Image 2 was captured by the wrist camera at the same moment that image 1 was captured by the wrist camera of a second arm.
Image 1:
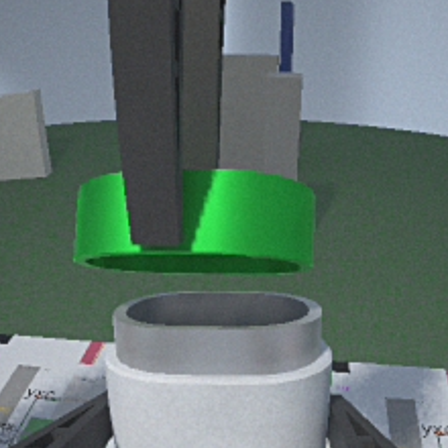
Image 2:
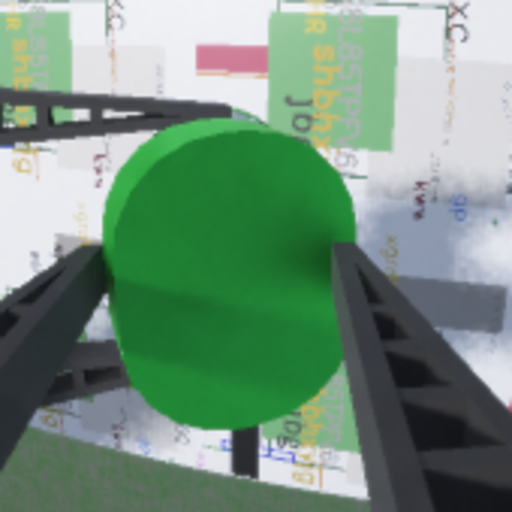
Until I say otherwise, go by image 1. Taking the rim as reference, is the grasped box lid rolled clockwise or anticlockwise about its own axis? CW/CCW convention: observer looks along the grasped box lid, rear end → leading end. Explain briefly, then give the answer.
Across its leading end, its midline runs from [83, 265] to [312, 268]
Matched to the rim, that would run from [82, 265] to [312, 269]
So it's rolled about 2° clockwise
=> Clockwise
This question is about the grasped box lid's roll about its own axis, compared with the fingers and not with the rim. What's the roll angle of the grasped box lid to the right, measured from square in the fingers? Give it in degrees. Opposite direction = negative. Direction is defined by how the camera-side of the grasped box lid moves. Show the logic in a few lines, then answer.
Across its leading end, its midline runs from [83, 265] to [312, 268]
Square in the fingers, that would run from [83, 265] to [312, 268]
So it's rolled about 0°
=> 0
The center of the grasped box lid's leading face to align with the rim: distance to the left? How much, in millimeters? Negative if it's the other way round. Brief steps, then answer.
Leading end at [193, 265], rim at [217, 307]
Gap along the axis ≈ 8.1 mm
Pushed straight on, it lands at [194, 306]
Its miss has a component of 23.5 px to the left
Scale that way ≈ 5.17 px/mm
Offset = 23.5 / 5.17 = 4.5 mm
=> -4.5
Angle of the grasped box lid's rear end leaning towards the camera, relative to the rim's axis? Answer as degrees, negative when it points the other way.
-15
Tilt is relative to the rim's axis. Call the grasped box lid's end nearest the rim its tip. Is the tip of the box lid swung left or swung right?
It's swung left.
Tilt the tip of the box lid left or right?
Right
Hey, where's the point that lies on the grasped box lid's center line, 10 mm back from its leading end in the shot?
[195, 214]
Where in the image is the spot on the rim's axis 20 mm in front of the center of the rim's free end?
[216, 202]
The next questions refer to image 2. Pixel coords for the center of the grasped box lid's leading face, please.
[217, 261]
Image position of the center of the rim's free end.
[218, 272]
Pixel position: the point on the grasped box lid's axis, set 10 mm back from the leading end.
[235, 282]
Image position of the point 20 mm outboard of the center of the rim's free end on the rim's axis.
[219, 318]
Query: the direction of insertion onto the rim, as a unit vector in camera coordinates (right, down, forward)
[-0.09, -0.20, 0.98]
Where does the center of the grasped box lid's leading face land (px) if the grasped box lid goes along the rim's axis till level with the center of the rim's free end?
[216, 246]
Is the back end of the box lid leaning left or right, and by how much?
Right, 15°
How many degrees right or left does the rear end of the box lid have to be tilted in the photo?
15° left.
